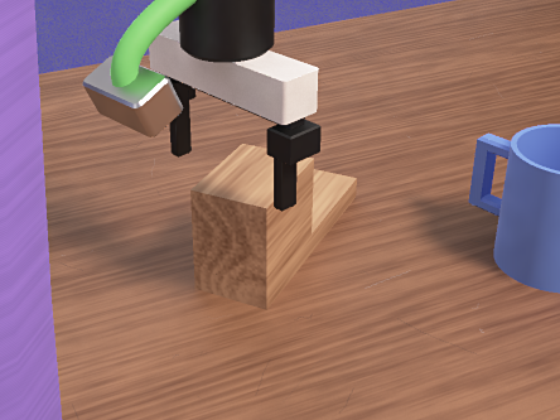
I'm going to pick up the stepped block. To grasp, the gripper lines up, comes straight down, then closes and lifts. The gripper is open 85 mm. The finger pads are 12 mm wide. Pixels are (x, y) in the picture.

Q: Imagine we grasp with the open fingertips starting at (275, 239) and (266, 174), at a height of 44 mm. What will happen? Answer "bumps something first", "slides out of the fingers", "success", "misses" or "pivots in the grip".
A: bumps something first
